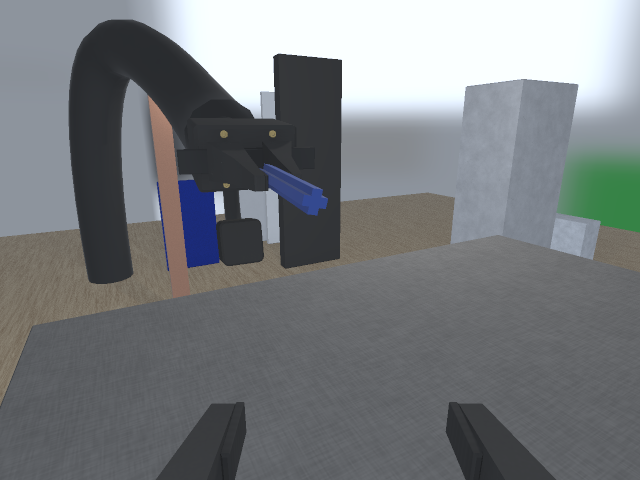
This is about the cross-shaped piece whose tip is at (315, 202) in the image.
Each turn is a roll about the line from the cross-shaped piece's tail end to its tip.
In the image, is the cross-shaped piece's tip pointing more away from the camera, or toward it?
Toward
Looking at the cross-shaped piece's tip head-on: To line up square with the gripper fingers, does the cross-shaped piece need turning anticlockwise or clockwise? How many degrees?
13° anticlockwise
